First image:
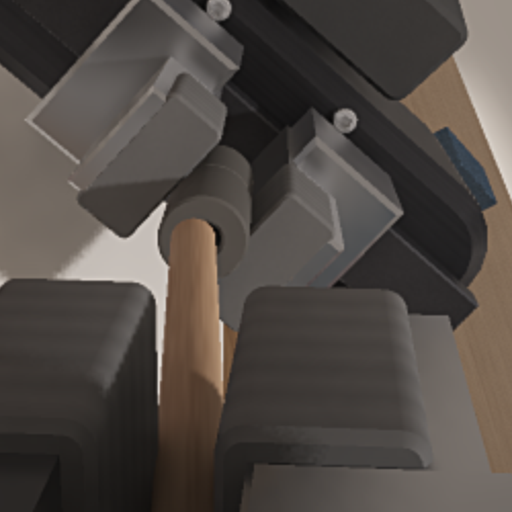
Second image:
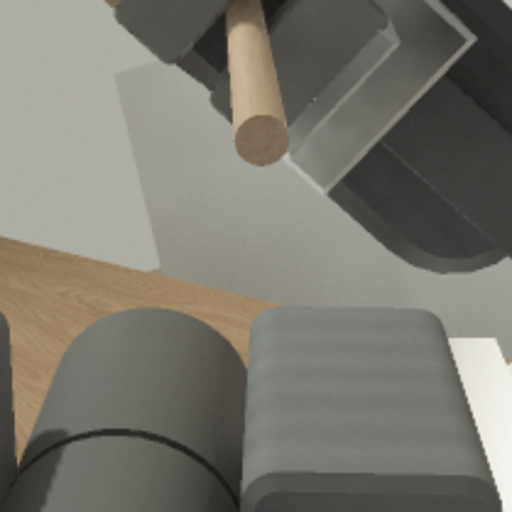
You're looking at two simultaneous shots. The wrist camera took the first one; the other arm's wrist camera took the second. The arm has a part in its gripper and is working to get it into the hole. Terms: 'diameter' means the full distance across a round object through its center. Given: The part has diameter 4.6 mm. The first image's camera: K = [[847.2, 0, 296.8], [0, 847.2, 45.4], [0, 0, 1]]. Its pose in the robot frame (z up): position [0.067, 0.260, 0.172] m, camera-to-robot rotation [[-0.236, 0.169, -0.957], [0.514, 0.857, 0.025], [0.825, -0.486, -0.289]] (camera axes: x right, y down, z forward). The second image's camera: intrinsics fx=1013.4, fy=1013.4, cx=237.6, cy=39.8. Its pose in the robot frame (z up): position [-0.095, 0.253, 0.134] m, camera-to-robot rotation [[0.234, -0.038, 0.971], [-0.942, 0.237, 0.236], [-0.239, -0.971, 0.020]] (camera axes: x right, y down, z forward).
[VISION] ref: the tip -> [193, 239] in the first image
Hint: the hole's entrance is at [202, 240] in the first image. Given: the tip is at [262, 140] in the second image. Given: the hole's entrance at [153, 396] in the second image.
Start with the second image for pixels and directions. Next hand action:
Swing the part's rear end 4° right and 3° away from the camera, pivoting on its tip. Move the part 5.1 mm left and 9.7 mm away from the camera. Then guide it straight in.
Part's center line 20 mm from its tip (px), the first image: [192, 337]
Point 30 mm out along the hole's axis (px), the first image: [177, 362]
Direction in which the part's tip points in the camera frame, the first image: [-0.12, -0.18, 0.98]
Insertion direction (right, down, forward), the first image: [-0.02, -0.19, 0.98]
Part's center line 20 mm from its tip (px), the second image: [252, 69]
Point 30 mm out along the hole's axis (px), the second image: [192, 215]
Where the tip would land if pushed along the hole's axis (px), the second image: [256, 265]
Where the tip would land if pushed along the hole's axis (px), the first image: [210, 163]
